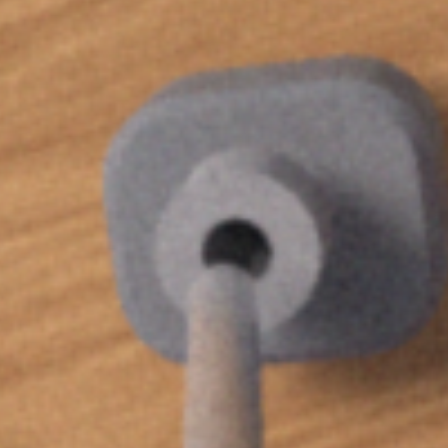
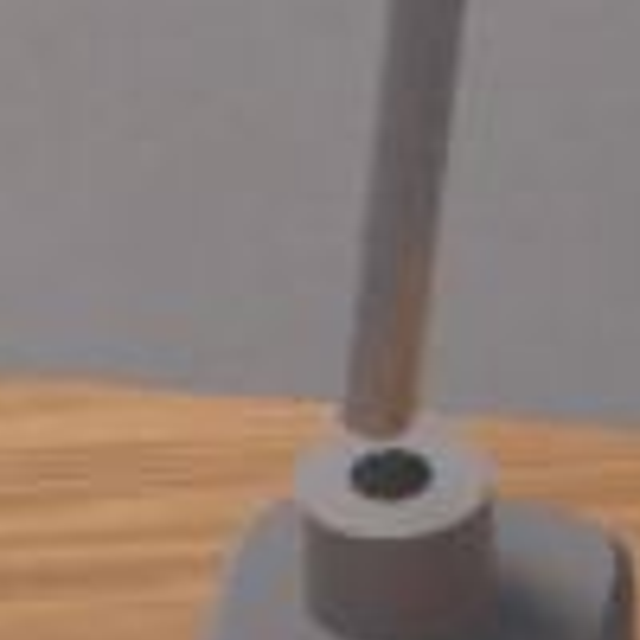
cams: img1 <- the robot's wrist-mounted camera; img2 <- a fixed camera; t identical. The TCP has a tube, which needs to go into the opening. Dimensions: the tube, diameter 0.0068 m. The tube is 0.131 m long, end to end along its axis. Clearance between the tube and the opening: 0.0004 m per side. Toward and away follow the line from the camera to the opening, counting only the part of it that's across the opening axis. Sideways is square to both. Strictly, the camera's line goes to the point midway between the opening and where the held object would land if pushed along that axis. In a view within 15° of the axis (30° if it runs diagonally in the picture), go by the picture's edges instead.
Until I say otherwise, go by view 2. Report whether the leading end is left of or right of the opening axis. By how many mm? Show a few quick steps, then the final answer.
Leading end at (377, 413), opening at (391, 475)
Gap along the axis ≈ 8.6 mm
Pushed straight in, it lands at (381, 492)
Its miss has a component of 11.2 px left
Scale that way ≈ 11.43 px/mm
Offset = 11.2 / 11.43 = 1.0 mm
Answer: Left, 1.0 mm
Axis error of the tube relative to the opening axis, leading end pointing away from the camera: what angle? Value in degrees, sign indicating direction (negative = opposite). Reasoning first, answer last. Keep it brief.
If it were straight, the tube would be seen about 53° from end-on
It's seen about 48° from end-on
Its tail end leans 53 - 48 = 5° closer to the camera, so its leading end points farther from the camera
Answer: 5
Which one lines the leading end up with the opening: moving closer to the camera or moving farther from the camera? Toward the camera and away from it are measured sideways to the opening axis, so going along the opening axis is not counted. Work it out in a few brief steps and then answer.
View 2: leading end at (377, 413), opening at (391, 475)
View 1: leading end at (223, 297), opening at (236, 252)
Let g be the gap along the axis, d the offset away from view 2's camera, and s the offset to the right in view 2
s ≈ -1.0 mm
In view 2 it looks 5.4 mm out along the axis: 0.79 g + 0.61 d = 5.4
In view 1 it looks 4.5 mm out along the axis: 0.28 g - 0.62 d - 0.74 s = 4.5
Solving: g = 8.5 mm, d = -2.2 mm
Answer: Farther
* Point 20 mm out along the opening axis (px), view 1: (207, 302)
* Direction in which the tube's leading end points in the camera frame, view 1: [0.00, -0.25, 0.97]
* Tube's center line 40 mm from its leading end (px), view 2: (419, 46)
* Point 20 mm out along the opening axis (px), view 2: (382, 288)
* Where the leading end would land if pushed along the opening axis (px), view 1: (235, 276)
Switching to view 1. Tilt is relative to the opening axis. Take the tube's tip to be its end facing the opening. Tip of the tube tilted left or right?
Left
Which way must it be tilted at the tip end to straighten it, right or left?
right
